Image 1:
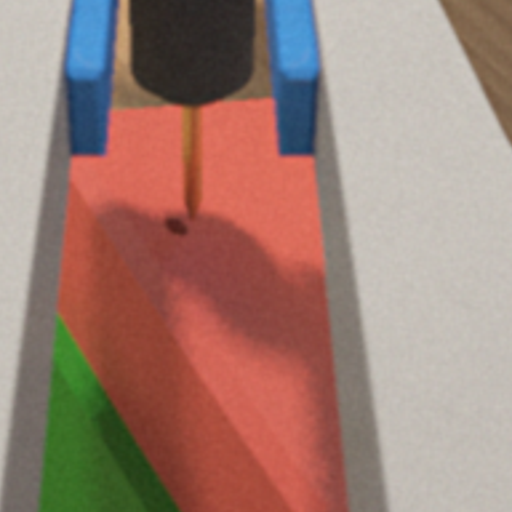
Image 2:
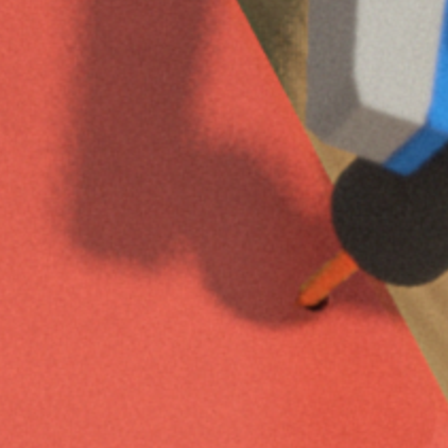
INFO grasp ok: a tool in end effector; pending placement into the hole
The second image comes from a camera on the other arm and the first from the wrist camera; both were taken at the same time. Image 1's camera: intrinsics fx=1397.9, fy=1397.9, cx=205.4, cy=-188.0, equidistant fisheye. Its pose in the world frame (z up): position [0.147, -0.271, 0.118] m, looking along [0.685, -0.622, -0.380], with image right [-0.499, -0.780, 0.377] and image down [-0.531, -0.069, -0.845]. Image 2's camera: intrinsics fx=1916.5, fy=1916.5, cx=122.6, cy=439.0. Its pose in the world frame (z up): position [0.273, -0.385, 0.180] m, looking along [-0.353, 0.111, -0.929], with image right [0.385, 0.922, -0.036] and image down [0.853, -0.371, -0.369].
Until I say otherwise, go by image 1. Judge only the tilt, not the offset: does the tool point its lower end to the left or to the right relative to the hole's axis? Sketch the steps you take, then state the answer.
Lower end at (192, 220)
20 mm back along its center line: (192, 44)
If it were straight, that would be at (279, 57)
The difference has a component of 83.1 px to the left
At about 11.74 px/mm, that's 83.1 / 11.74 = 7.1 mm
Its rear end leans asin(7.1 / 20) = 21° that way, so its lower end points to the right
Answer: Right
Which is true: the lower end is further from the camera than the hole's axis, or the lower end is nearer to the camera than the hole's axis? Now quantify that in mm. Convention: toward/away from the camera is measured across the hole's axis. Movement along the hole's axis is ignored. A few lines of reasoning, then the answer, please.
Image 1: lower end at (192, 220), hole at (176, 225)
Image 2: lower end at (295, 306), hole at (315, 297)
Let g be the gap along the axis, d the offset away from image 1's camera, and s the offset to the right in image 1
s ≈ 1.1 mm
In image 1 it looks 1.1 mm out along the axis: 0.79 g + 0.62 d = 1.1
In image 2 it looks -0.9 mm out along the axis: 0.44 g - 0.85 d + 0.28 s = -0.9
Solving: g = 0.2 mm, d = 1.5 mm
Answer: Further, 1.5 mm
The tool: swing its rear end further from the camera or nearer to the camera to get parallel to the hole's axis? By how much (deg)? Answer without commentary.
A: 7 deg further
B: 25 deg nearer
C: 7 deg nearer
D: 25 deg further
A
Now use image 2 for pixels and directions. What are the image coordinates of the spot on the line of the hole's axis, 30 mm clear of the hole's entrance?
(340, 103)
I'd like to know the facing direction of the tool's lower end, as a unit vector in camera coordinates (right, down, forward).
[-0.34, 0.30, 0.89]
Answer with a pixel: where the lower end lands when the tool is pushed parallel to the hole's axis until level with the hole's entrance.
(295, 307)
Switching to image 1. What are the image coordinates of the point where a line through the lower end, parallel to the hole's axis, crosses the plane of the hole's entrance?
(191, 222)
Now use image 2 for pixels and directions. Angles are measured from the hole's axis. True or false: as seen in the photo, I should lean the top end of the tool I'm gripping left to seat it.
True
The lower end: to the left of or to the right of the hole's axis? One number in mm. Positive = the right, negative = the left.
-1.5
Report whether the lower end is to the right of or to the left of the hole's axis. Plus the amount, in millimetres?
Left, 1.5 mm
